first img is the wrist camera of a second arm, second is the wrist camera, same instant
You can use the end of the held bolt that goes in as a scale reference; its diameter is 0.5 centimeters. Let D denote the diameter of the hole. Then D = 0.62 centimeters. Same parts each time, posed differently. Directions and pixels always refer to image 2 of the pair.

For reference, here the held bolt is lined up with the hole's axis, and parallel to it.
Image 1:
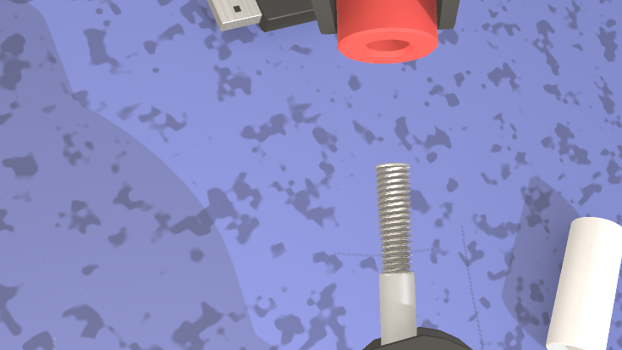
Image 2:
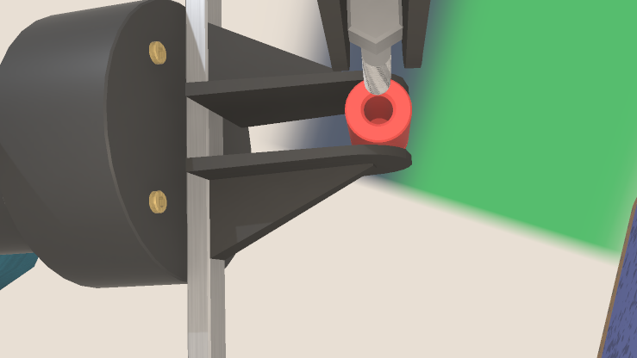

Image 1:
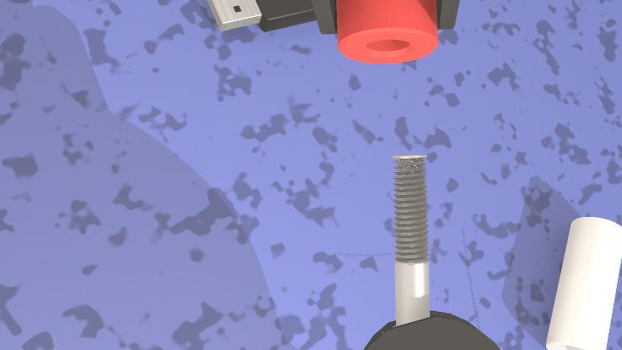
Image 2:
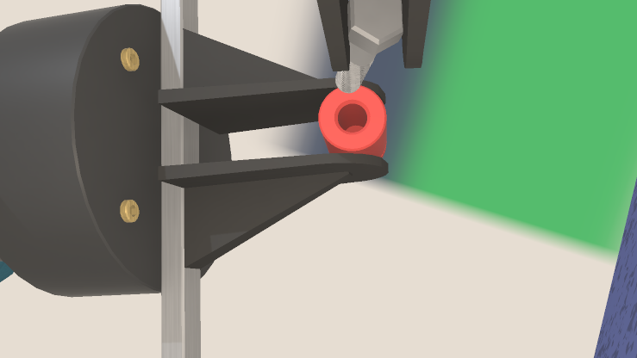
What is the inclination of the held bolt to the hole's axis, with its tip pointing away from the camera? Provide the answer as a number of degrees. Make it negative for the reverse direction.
3
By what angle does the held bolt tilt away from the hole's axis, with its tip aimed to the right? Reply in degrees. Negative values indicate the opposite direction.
-11
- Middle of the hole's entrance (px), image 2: (352, 117)

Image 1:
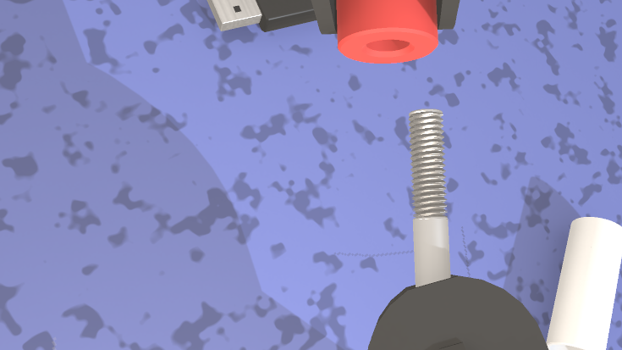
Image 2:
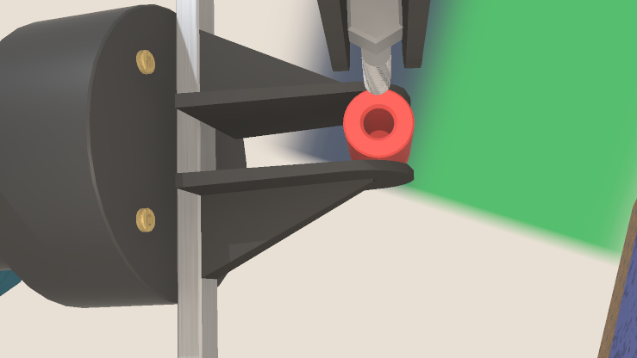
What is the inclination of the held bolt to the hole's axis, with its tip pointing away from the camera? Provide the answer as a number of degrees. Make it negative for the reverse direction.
0
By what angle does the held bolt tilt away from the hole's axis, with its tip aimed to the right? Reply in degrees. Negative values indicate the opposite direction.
0
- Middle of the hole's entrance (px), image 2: (378, 122)

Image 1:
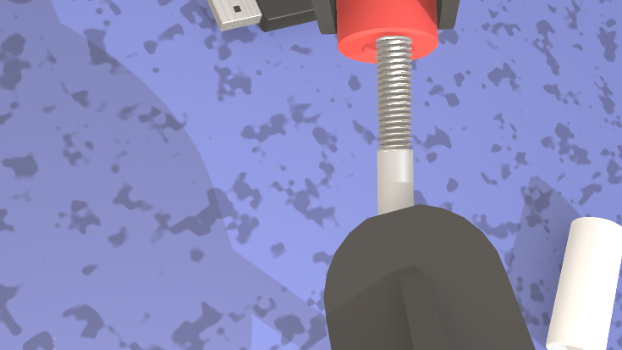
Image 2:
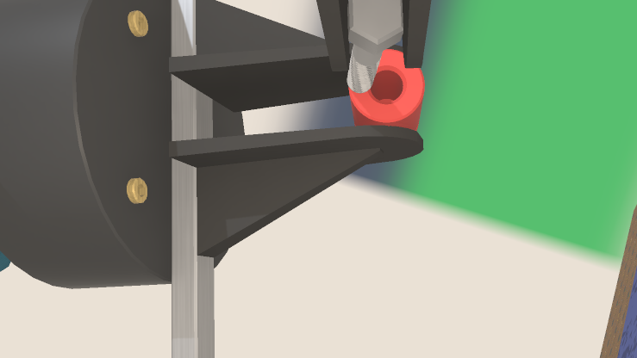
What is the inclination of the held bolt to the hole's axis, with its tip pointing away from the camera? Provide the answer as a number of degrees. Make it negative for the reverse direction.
2
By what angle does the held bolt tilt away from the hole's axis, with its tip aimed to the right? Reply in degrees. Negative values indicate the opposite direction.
-7
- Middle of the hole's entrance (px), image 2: (386, 84)

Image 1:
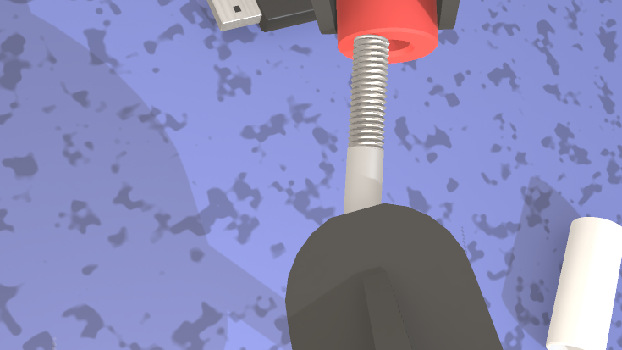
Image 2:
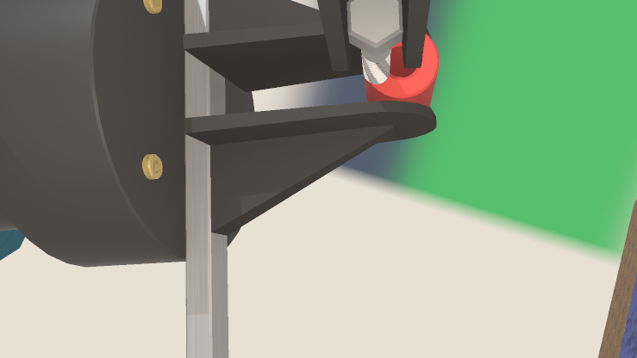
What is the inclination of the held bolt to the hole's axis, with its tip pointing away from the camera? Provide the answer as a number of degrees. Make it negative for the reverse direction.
5
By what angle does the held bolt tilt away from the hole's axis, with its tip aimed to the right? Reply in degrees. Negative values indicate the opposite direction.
0
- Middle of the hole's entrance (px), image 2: (401, 60)
